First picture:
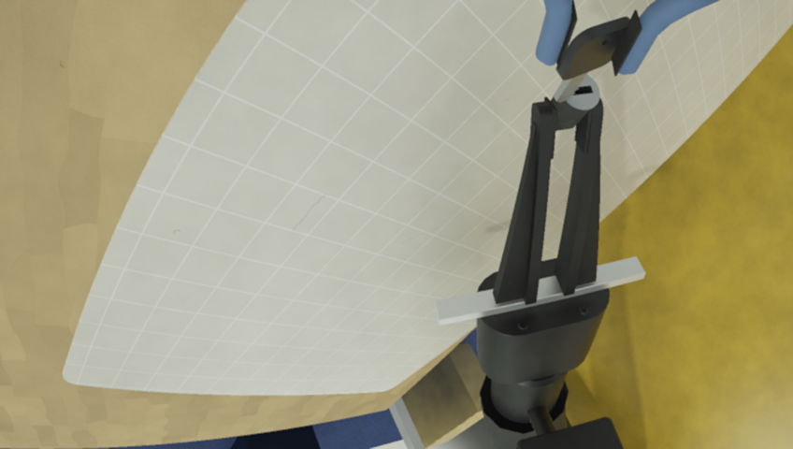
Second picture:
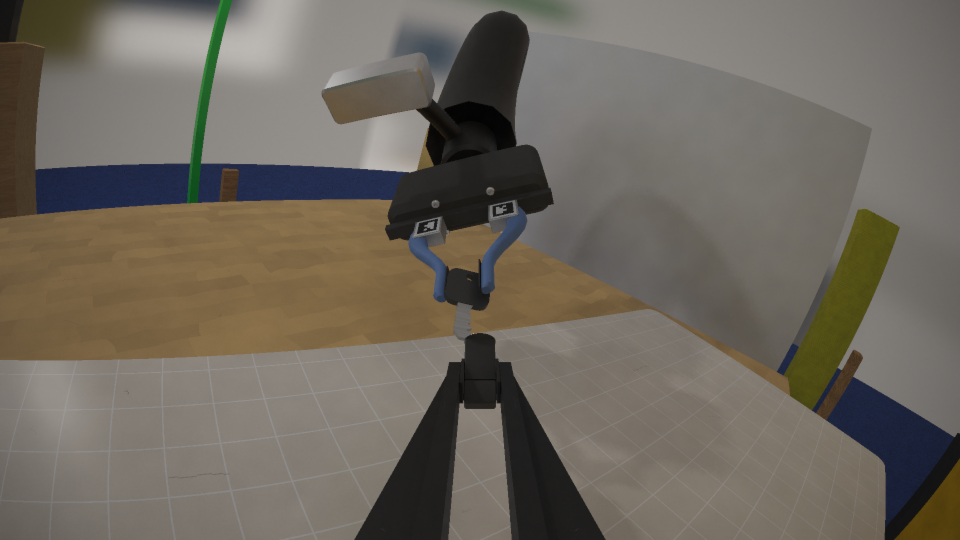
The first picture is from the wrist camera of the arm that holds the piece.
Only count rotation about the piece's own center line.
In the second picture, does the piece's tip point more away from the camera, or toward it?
toward

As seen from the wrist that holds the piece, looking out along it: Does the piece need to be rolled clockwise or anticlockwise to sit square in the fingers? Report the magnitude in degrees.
clockwise, 30.2 degrees

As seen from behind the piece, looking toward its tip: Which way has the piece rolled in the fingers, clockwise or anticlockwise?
anticlockwise

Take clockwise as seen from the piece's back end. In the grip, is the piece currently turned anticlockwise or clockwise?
anticlockwise

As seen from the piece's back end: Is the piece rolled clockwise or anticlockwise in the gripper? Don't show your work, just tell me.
anticlockwise
